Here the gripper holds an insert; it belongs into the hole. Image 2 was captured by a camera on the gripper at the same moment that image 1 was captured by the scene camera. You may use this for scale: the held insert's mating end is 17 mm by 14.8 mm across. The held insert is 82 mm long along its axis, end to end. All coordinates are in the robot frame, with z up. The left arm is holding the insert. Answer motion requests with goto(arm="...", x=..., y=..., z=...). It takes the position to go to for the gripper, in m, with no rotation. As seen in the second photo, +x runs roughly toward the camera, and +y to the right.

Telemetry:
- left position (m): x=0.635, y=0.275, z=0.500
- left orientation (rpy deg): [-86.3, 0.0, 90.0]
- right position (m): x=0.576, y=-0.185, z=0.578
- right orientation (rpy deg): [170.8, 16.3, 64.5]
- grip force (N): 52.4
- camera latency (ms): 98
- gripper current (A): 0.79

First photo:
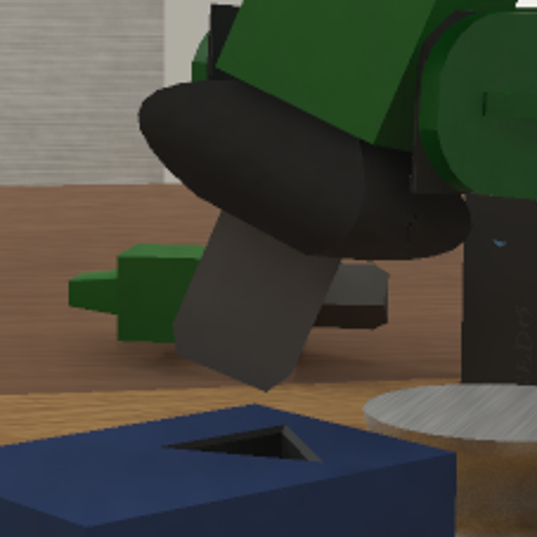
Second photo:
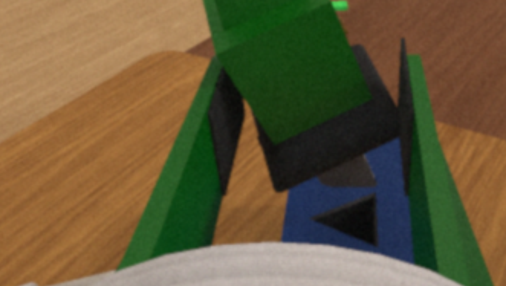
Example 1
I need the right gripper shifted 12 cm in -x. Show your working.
Now at x=0.576, y=-0.185, z=0.578
Move by x=-0.120, y=0.000, z=0.000
x: 0.576 - 0.120 = 0.456
y: -0.185 + 0.000 = -0.185
z: 0.578 + 0.000 = 0.578
Final answer: goto(arm="right", x=0.456, y=-0.185, z=0.578)
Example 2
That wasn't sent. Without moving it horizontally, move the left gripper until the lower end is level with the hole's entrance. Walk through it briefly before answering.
Now at x=0.635, y=0.275, z=0.500
Move by x=0.000, y=0.000, z=-0.011
x: 0.635 + 0.000 = 0.635
y: 0.275 + 0.000 = 0.275
z: 0.500 - 0.011 = 0.489
Final answer: goto(arm="left", x=0.635, y=0.275, z=0.489)
